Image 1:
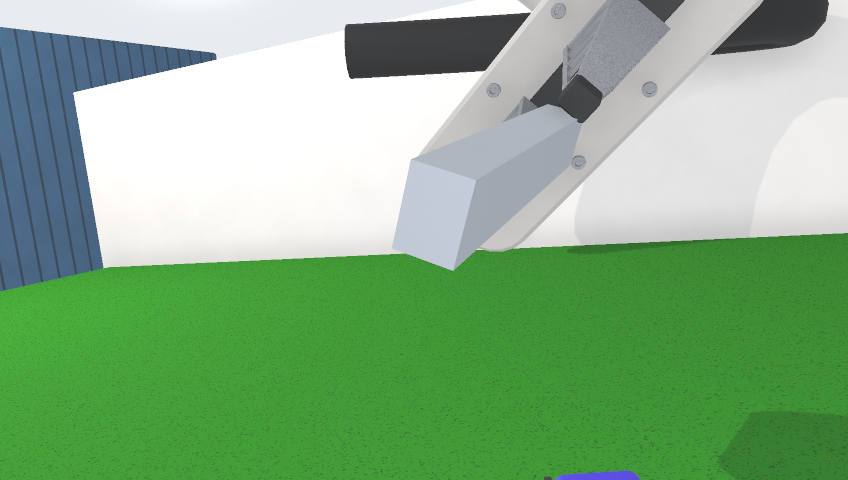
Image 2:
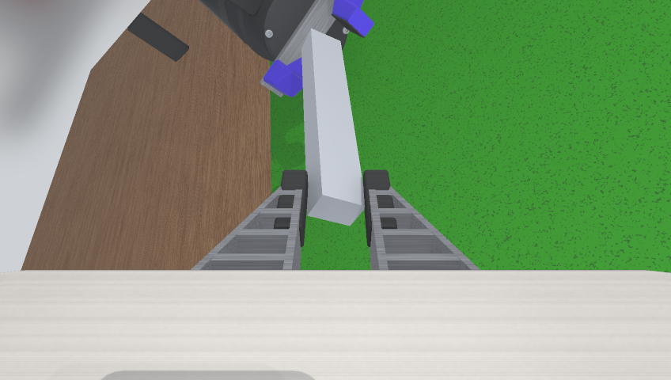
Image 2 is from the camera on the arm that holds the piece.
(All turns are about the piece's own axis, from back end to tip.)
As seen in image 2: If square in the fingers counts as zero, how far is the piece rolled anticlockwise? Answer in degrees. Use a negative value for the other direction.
-27
